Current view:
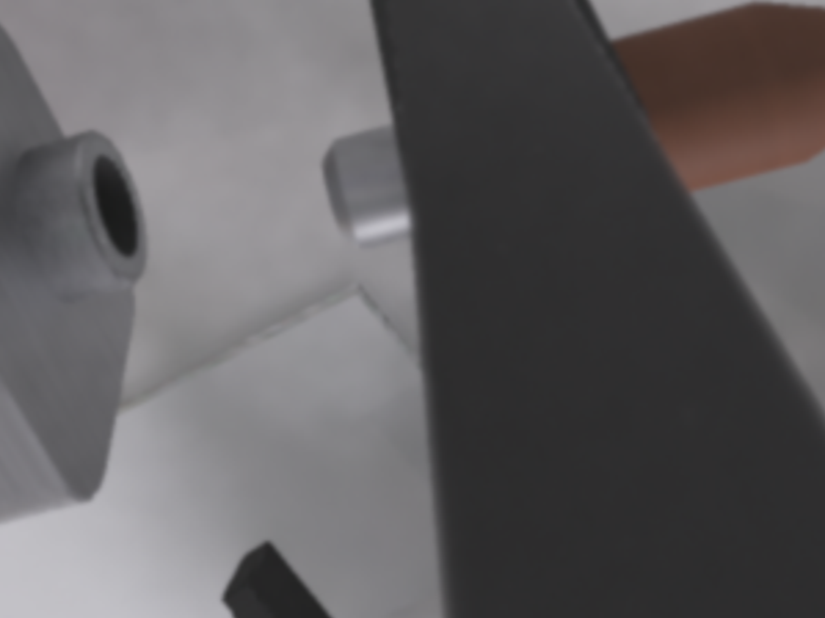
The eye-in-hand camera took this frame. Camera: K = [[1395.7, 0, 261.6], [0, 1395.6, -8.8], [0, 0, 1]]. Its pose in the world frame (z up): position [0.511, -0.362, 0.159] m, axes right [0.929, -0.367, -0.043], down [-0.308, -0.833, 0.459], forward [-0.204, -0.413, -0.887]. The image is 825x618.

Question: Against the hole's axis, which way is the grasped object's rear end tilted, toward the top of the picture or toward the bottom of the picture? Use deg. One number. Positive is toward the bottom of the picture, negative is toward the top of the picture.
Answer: 1.9

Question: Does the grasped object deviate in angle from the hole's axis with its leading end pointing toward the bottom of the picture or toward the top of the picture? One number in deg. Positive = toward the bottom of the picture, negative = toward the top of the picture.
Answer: -1.9

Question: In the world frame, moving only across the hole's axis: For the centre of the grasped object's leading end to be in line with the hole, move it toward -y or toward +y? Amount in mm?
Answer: 1 mm -y

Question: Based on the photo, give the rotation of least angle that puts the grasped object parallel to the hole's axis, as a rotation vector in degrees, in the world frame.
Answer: [0, -4, 5]

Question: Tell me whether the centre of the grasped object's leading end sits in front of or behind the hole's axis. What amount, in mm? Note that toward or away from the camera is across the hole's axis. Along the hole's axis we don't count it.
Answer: 9 mm in front

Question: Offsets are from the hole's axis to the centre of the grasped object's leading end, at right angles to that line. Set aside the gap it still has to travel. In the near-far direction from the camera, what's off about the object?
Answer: It's too near the camera.

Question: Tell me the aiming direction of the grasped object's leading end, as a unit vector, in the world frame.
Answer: [-0.99, 0.08, 0.07]

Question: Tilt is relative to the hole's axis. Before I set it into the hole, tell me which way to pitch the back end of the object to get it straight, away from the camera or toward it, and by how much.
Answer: Toward the camera by 5.9°

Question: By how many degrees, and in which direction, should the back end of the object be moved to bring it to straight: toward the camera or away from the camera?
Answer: 5.9°, toward the camera
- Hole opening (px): [115, 205]
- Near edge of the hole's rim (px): [97, 210]
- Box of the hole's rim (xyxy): [92, 154, 138, 258]
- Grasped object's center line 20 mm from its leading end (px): [544, 142]
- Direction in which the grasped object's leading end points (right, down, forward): [-0.96, 0.27, 0.11]
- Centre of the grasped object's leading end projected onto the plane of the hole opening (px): [98, 267]
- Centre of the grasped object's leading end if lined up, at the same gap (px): [334, 139]
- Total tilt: 6.2°
